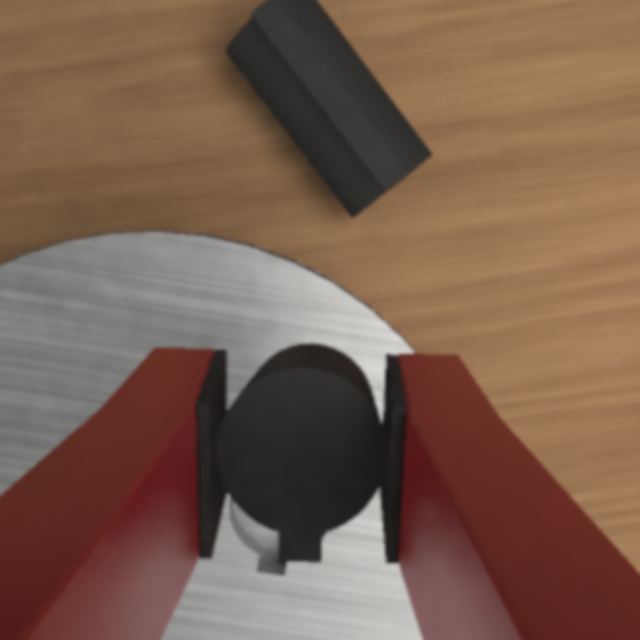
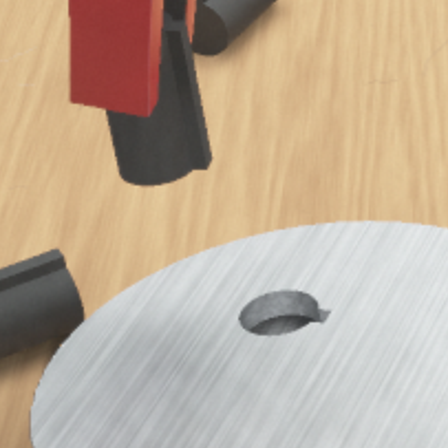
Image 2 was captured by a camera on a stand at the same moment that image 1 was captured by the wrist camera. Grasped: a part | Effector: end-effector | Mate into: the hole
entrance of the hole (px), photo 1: (280, 509)
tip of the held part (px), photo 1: (310, 407)
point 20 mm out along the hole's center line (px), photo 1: (274, 538)
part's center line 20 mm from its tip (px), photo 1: (306, 428)
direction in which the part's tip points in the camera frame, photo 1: [0.01, -0.14, 0.99]
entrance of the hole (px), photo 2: (278, 312)
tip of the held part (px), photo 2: (159, 165)
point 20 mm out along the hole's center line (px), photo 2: (266, 241)
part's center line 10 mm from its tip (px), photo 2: (151, 128)
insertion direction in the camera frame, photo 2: [0.04, 0.88, 0.48]
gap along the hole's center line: 37 mm
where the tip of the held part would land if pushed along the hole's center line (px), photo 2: (185, 299)
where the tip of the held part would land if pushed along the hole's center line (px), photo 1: (314, 377)
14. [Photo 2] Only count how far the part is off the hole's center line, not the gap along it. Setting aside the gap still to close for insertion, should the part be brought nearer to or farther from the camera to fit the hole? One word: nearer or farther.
nearer
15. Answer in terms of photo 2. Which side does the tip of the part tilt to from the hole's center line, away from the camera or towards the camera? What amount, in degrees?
0°
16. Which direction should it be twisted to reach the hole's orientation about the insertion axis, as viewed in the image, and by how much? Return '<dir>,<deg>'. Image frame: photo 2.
clockwise,7
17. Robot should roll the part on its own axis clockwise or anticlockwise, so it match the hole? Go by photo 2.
clockwise
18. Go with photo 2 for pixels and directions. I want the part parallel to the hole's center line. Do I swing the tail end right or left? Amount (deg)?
1° right
